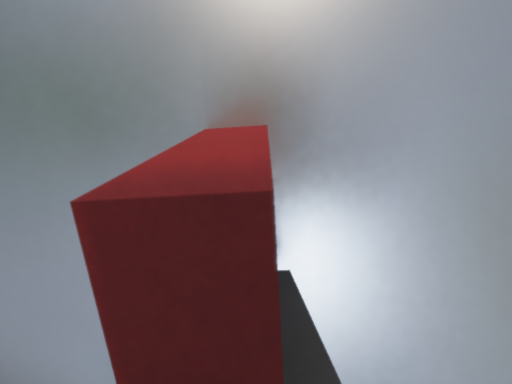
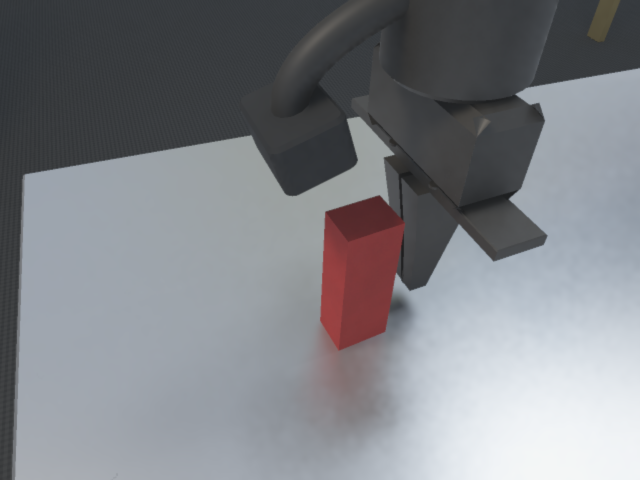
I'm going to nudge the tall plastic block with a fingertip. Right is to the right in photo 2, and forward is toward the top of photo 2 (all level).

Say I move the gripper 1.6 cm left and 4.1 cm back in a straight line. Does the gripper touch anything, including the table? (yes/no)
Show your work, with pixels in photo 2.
Path of the gripper's tip: (409, 279) to (386, 341)
Height above the table: 1.1 cm to 1.1 cm
After 1.3 cm, a finger hits the tall plastic block at (404, 223).
Answer: yes
